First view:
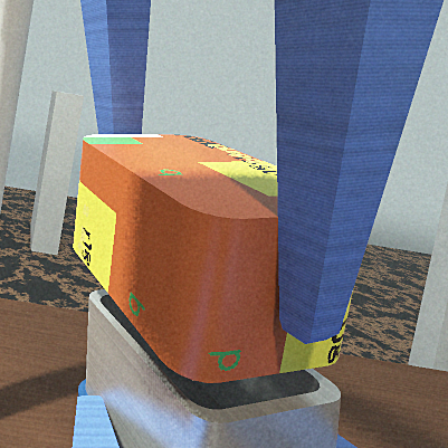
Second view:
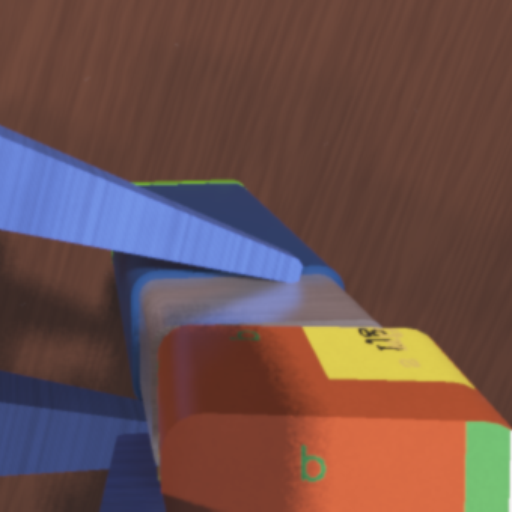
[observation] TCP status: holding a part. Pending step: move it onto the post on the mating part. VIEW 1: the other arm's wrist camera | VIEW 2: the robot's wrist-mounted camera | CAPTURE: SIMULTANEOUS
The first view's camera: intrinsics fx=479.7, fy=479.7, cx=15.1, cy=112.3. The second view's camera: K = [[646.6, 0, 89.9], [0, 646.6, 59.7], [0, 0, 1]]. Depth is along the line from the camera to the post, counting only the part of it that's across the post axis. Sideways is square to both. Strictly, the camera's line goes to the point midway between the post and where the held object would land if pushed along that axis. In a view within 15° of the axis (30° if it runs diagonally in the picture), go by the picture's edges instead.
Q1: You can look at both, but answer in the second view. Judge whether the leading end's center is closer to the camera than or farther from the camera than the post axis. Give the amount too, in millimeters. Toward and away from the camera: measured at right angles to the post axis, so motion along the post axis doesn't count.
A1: 0.2 mm closer
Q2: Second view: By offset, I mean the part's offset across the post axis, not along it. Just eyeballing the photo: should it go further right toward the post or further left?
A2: It should go further left.
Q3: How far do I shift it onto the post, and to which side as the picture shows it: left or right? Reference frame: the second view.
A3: 2.9 mm to the left
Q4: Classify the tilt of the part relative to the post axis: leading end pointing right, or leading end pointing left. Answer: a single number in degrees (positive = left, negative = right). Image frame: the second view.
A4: -6
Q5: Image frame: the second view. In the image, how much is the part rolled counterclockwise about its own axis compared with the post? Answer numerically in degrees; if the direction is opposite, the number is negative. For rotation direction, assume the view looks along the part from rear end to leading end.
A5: 0
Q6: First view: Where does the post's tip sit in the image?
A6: [193, 334]
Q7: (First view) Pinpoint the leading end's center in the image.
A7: [182, 289]
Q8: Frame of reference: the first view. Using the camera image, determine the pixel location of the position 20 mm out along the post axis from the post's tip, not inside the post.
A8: [198, 246]
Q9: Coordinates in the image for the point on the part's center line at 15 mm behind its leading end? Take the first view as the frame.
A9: [191, 226]
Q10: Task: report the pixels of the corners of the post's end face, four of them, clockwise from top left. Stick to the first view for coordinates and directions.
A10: [83, 291], [188, 280], [354, 397], [202, 427]
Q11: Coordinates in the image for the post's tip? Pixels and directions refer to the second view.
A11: [269, 396]
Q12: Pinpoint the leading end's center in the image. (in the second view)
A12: [296, 415]
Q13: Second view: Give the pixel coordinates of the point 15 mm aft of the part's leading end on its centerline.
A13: [317, 469]
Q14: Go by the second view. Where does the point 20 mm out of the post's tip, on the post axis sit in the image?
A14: [303, 460]
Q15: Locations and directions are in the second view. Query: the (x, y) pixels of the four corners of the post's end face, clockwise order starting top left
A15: [150, 326], [386, 318], [386, 465], [152, 473]
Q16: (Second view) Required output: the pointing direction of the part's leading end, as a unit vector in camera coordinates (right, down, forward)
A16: [0.08, -0.06, 0.99]
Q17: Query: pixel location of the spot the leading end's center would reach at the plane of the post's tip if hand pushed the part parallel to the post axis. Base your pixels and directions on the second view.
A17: [281, 388]
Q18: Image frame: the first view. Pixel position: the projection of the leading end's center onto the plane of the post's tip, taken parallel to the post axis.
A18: [180, 329]
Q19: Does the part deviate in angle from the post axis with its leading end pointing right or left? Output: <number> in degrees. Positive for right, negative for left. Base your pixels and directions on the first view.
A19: -4
